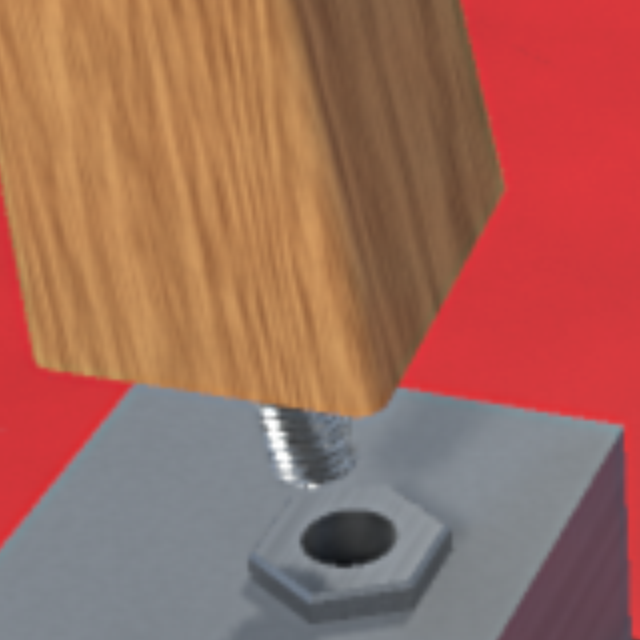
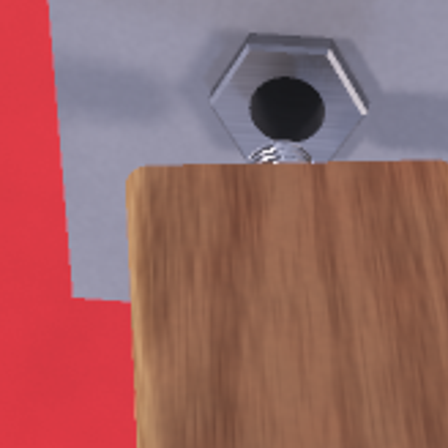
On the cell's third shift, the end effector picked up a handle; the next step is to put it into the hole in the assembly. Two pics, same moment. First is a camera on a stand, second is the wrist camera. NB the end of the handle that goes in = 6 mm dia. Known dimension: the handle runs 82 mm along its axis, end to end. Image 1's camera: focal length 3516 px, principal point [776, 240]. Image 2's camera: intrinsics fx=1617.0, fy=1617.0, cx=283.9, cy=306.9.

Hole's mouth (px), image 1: [349, 538]
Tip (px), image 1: [315, 460]
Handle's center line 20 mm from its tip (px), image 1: [266, 232]
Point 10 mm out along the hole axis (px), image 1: [338, 417]
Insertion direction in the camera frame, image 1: [0.01, 0.85, 0.53]
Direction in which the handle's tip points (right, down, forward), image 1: [0.07, 0.76, 0.64]
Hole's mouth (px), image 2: [287, 110]
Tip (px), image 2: [279, 167]
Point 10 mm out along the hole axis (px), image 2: [274, 173]
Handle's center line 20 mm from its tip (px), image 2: [293, 319]
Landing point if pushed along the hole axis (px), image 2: [286, 130]
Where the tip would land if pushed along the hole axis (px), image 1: [322, 533]
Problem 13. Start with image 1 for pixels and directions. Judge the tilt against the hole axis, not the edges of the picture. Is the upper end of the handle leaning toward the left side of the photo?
Yes
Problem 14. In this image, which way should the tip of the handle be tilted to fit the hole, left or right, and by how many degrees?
Left, 4.9 degrees
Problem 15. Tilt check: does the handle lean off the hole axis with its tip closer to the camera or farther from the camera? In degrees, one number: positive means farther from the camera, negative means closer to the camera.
7.5
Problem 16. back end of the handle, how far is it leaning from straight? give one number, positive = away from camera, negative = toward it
-7.5°
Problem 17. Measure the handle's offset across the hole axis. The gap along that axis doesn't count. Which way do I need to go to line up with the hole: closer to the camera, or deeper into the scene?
Closer to the camera.
